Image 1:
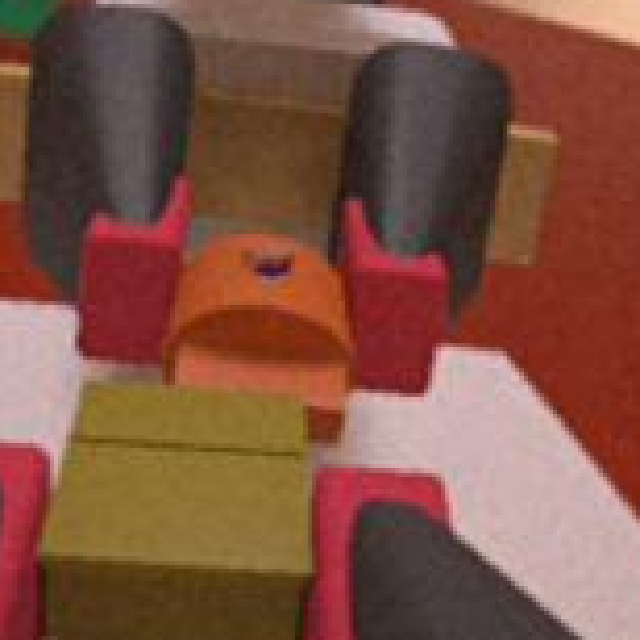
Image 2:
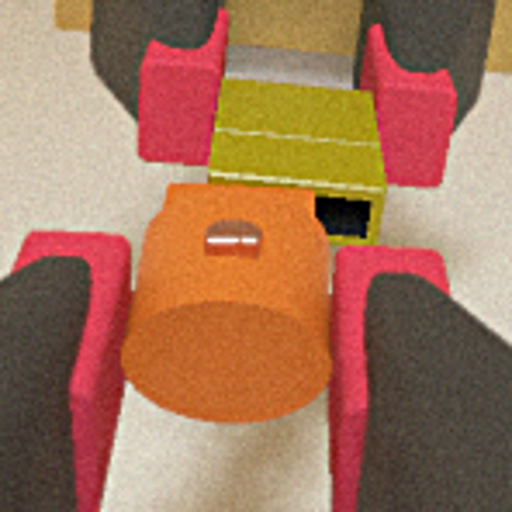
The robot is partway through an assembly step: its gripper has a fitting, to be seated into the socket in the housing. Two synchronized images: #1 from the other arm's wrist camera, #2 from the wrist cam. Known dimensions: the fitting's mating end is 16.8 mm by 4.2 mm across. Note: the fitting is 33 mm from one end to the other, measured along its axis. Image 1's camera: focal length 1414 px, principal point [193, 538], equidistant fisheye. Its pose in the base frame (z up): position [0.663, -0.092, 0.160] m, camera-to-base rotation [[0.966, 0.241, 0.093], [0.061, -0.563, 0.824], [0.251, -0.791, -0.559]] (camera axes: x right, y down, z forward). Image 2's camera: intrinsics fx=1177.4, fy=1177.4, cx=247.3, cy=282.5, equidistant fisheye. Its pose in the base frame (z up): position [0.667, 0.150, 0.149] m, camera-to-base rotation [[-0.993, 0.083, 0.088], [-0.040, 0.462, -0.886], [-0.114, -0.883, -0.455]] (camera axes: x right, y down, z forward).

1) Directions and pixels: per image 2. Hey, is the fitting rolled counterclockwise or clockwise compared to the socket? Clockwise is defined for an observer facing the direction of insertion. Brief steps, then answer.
Across its tip, its midline runs from [171, 197] to [309, 204]
Matched to the socket, that would run from [171, 194] to [309, 207]
So it's rolled about 3° counterclockwise
Final answer: Counterclockwise

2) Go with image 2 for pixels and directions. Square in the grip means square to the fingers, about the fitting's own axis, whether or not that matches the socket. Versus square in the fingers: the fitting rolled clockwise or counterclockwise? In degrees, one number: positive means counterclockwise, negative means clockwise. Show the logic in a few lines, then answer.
Across its tip, its midline runs from [171, 197] to [309, 204]
Square in the fingers, that would run from [171, 197] to [309, 204]
So it's rolled about 0°
Final answer: 0

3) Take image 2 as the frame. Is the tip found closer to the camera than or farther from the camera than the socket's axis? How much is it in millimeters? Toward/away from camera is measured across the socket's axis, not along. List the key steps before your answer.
Image 2: tip at [240, 201], socket at [294, 212]
Image 1: tip at [258, 418], socket at [191, 422]
Let g be the gap along the axis, d the offset away from image 2's camera, and s the offset to the right in image 2
s ≈ -6.3 mm
In image 2 it looks -1.3 mm out along the axis: 0.45 g + 0.89 d + 0.05 s = -1.3
In image 1 it looks 1.1 mm out along the axis: 0.45 g - 0.89 d + 0.01 s = 1.1
Solving: g = 0.2 mm, d = -1.2 mm
Final answer: Closer, 1.2 mm

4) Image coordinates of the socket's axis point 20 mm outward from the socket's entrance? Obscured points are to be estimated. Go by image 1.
[200, 339]

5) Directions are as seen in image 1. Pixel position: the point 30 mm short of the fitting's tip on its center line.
[260, 300]

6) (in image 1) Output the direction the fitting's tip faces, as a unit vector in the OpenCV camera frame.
[-0.05, 0.52, -0.85]

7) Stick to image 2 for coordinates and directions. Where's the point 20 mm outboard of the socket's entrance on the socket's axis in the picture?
[294, 301]

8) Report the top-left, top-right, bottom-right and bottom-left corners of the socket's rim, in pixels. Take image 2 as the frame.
[220, 185], [372, 200], [366, 238], [216, 224]

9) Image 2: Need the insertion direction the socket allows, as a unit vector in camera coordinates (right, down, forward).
[0.03, -0.51, 0.86]

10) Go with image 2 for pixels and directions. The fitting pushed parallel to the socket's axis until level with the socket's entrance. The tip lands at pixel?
[240, 200]

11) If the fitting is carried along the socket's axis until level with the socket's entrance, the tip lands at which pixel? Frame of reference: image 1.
[258, 419]

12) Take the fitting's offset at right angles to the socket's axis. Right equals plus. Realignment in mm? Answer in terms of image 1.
-6.3 mm
